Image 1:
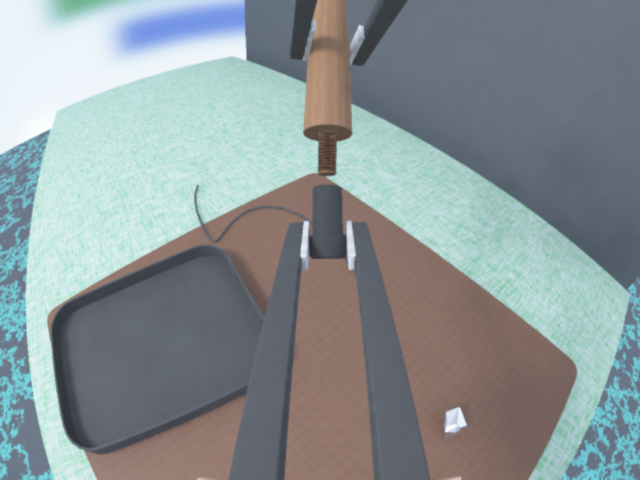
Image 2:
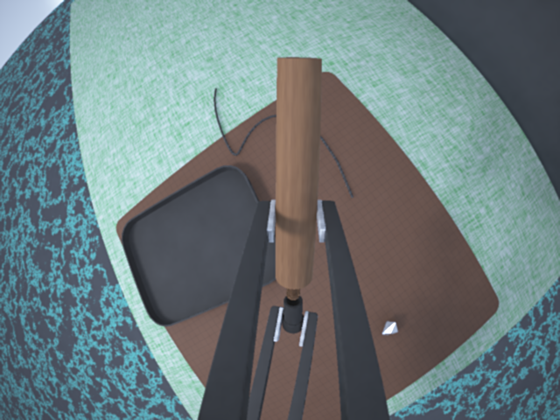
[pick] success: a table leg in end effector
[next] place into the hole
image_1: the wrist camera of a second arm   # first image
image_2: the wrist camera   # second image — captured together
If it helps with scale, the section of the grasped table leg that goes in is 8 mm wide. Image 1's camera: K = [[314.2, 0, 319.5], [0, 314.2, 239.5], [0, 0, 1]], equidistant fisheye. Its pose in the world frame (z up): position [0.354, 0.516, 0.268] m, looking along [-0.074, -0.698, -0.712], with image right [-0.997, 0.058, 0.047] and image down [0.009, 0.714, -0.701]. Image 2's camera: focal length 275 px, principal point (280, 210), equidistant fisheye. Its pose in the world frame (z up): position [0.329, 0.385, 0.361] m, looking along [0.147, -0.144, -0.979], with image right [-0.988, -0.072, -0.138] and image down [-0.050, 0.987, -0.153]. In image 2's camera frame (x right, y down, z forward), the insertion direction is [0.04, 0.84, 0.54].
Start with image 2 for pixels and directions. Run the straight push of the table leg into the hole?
Yes. It's lined up and straight, so push it straight in.
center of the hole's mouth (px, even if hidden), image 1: (327, 187)
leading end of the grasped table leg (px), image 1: (327, 174)
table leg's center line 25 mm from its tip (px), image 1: (327, 117)
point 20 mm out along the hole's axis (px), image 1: (326, 140)
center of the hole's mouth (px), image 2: (293, 300)
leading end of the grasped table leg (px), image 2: (293, 294)
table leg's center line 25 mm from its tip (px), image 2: (294, 265)
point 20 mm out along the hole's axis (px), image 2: (293, 278)
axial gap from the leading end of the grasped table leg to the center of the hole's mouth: 5.4 mm
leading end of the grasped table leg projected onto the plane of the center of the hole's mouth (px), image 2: (293, 300)
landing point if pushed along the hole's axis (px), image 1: (327, 187)

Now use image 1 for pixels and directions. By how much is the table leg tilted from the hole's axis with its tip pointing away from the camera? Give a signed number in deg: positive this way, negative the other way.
1
